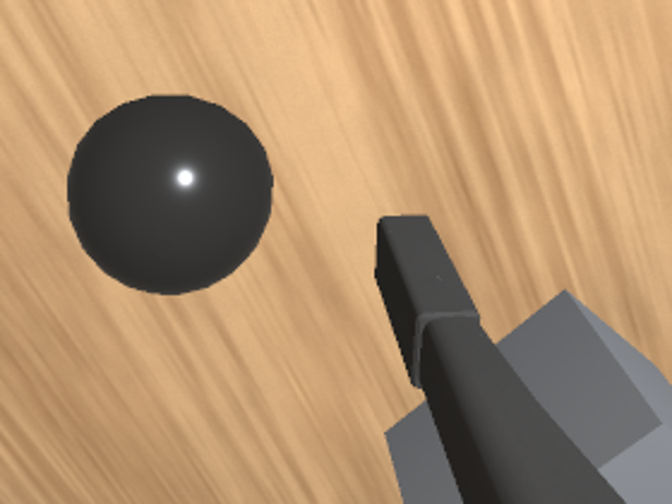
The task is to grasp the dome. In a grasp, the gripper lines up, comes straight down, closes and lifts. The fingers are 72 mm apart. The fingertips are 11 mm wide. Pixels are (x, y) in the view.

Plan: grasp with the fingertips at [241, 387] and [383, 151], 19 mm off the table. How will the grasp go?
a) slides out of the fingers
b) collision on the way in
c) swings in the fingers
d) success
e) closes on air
e
